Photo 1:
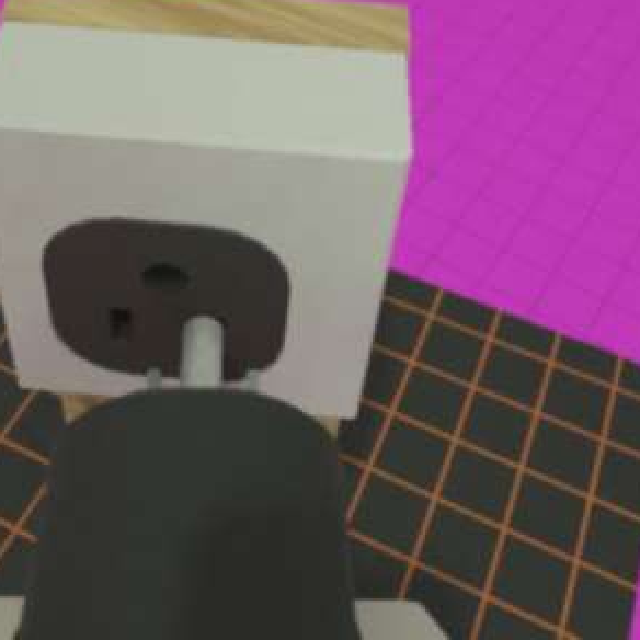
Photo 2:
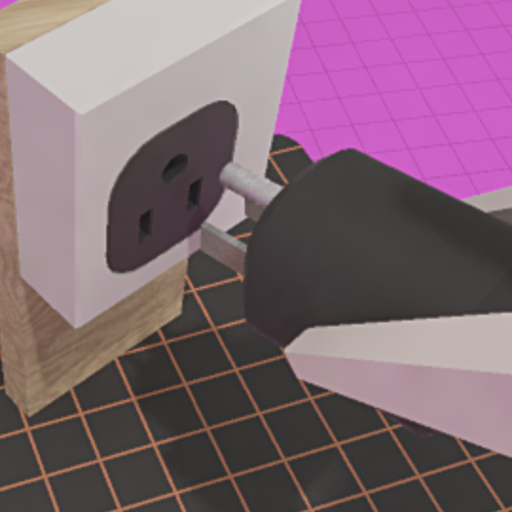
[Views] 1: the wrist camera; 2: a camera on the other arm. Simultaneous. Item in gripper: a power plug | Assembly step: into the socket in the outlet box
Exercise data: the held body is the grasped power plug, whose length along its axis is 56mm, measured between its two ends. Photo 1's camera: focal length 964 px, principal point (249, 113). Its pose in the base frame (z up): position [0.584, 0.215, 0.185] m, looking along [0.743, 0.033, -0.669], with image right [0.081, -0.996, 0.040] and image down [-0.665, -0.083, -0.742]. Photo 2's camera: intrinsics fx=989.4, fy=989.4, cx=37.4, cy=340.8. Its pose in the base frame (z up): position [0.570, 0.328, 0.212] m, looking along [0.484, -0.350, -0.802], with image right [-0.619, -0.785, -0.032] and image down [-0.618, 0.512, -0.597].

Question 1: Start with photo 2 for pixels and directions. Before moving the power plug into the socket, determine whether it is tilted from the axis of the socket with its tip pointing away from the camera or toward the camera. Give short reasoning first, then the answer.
Tip at (225, 196)
30 mm back along its center line: (361, 274)
If it were straight, that would be at (349, 292)
The difference has a component of 1.7 px toward the camera
At about 1.83 px/mm, that's 1.7 / 1.83 = 0.9 mm
Its tail end leans asin(0.9 / 30) = 2° that way, so its tip points away from the camera
Answer: away
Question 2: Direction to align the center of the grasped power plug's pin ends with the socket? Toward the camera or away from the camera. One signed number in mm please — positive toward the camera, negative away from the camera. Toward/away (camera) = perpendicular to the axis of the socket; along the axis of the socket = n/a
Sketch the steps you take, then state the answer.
Photo 2: tip at (225, 196), socket at (172, 192)
Photo 1: tip at (203, 357), socket at (166, 308)
Let g be the gap along the axis, d the offset away from photo 2's camera, and s the offset downward in photo 2
s ≈ -5.3 mm
In photo 2 it looks 8.2 mm out along the axis: 0.88 g + 0.48 d + 0.01 s = 8.2
In photo 1 it looks 5.8 mm across the axis (right is positive): 0.7 d - 0.71 s = 5.8
Solving: g = 7.8 mm, d = 2.9 mm
Answer: 2.9
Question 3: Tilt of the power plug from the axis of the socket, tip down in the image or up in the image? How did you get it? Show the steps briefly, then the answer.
Tip at (225, 196)
30 mm back along its center line: (361, 274)
If it were straight, that would be at (349, 292)
The difference has a component of 22.1 px up in the image
At about 6.03 px/mm, that's 22.1 / 6.03 = 3.7 mm
Its tail end leans asin(3.7 / 30) = 7° that way, so its tip points down in the image
Answer: down
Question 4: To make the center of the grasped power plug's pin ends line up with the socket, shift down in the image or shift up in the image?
down
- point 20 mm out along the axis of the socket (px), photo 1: (142, 444)
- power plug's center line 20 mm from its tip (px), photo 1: (197, 501)
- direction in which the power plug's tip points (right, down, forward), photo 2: [-0.67, -0.51, 0.53]
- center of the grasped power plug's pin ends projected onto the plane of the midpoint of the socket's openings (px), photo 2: (195, 174)
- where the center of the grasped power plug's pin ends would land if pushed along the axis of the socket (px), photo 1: (210, 308)
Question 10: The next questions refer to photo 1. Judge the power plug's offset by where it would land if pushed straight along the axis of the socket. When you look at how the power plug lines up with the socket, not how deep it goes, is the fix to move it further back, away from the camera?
Yes
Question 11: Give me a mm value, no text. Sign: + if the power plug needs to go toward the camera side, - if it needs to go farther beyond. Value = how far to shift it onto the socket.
-1.5
